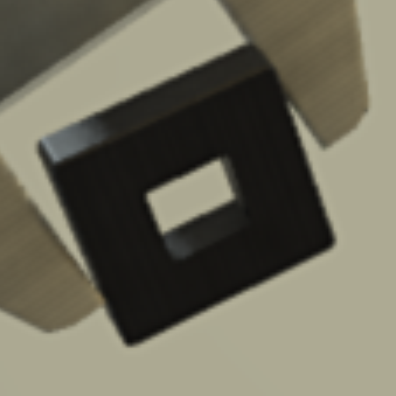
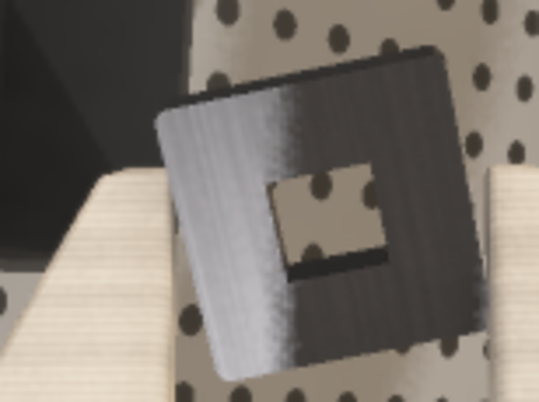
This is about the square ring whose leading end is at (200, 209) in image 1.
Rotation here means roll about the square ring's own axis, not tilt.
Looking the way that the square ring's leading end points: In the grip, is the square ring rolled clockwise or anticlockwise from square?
Anticlockwise
